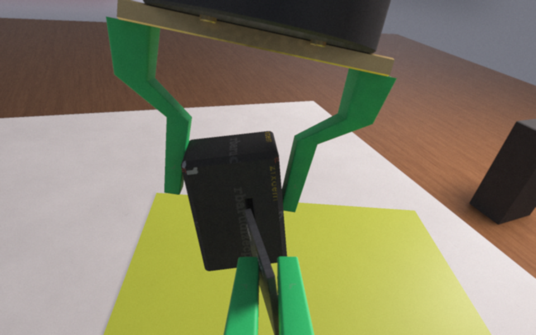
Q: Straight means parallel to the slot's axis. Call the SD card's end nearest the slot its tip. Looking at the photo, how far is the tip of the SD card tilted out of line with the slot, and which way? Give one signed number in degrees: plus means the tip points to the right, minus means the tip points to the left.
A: -9°
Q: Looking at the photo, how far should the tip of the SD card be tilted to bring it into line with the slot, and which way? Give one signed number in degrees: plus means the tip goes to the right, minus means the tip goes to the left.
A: 9°
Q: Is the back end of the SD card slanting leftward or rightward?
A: It slants rightward.
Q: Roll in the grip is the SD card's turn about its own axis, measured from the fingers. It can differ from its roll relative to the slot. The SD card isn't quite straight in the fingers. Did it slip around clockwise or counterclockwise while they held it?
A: It slipped around counterclockwise, 6 degrees.
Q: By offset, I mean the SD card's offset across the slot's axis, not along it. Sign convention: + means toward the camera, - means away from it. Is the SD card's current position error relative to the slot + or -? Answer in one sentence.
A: The error is +.
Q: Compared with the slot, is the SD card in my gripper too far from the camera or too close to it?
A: It's too close to the camera.
